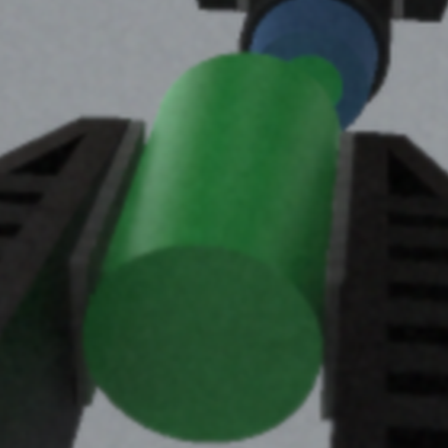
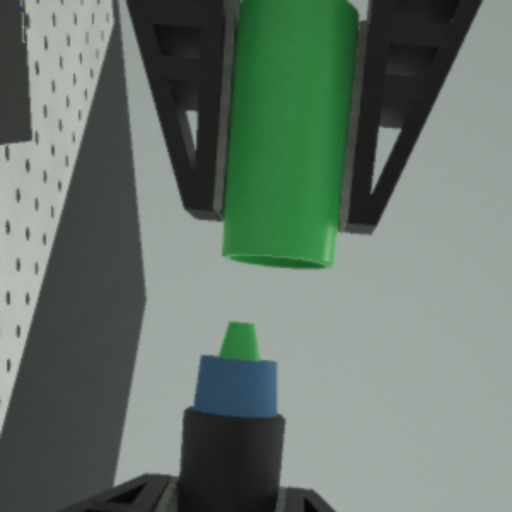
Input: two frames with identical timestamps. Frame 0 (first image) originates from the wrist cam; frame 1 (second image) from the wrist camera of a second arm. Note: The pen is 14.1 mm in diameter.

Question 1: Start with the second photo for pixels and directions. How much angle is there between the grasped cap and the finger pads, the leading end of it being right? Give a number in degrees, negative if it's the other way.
0

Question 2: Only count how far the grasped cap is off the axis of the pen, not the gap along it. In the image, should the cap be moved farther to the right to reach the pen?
No

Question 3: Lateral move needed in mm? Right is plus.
-5 mm

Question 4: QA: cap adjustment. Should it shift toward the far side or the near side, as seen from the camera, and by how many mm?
Far side, 1 mm

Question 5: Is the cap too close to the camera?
Yes.
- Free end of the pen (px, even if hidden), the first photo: (306, 108)
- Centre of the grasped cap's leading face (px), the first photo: (248, 136)
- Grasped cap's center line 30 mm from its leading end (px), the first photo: (210, 307)
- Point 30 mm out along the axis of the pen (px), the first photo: (283, 254)
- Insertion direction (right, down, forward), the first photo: [0.05, -0.44, 0.90]
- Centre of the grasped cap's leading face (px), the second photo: (277, 262)
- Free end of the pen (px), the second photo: (242, 322)
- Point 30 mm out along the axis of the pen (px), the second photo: (257, 122)
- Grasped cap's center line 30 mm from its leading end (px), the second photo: (295, 54)
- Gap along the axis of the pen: 10 mm
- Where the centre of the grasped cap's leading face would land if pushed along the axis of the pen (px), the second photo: (272, 325)
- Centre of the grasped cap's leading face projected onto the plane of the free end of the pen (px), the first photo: (257, 96)
